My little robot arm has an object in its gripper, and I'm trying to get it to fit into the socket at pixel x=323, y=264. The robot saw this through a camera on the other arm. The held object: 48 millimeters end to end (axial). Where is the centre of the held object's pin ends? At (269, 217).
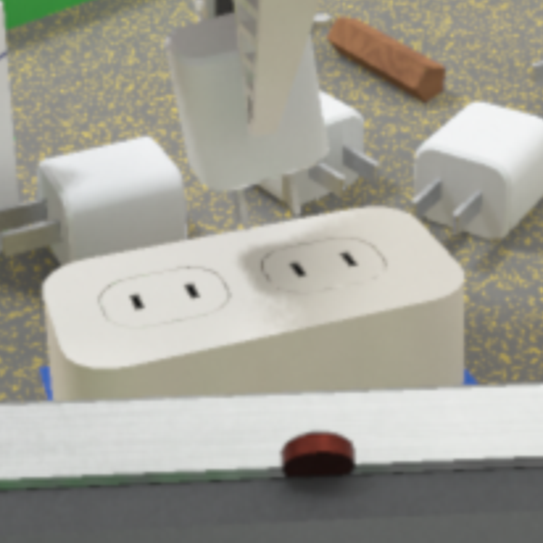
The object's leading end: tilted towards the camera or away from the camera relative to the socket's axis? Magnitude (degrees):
2° away
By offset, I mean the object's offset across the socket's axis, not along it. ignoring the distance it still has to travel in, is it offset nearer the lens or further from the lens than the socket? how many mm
further from the lens, 7.1 mm
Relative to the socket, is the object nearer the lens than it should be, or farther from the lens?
Farther
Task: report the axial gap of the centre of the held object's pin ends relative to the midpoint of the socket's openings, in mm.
9.1
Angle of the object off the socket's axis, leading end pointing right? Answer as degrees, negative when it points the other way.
+7
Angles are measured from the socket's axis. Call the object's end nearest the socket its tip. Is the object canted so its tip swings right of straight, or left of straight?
Right
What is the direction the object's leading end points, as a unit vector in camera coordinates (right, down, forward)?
[0.14, 0.94, 0.30]
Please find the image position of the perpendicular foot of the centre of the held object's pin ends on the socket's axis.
(322, 229)
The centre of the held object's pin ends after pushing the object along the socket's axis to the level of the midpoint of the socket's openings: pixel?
(270, 252)
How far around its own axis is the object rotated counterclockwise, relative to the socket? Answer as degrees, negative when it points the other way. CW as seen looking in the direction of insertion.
0
